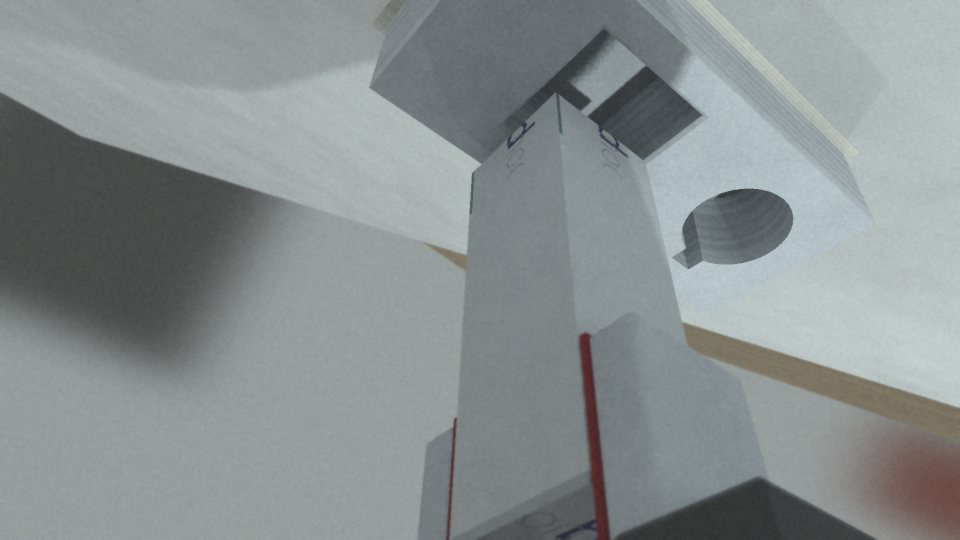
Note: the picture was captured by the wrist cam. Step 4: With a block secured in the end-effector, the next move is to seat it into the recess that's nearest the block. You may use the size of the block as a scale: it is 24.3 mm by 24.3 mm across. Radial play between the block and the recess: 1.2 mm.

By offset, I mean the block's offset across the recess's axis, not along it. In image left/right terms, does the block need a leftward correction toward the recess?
No

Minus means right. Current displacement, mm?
8.9 mm

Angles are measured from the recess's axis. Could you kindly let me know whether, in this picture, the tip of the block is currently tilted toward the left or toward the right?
The tip is tilted toward the left.

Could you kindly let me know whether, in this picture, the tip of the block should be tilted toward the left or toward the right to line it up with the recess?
The tip should be tilted toward the right.

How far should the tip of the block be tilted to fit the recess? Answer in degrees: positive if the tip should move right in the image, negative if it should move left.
+2.3°

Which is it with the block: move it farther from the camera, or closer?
Move it closer to the camera, 8.0 mm.

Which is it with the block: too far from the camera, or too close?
Too far from the camera, 8.0 mm.

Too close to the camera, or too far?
Too far.

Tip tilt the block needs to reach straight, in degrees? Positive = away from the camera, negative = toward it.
-1.7°
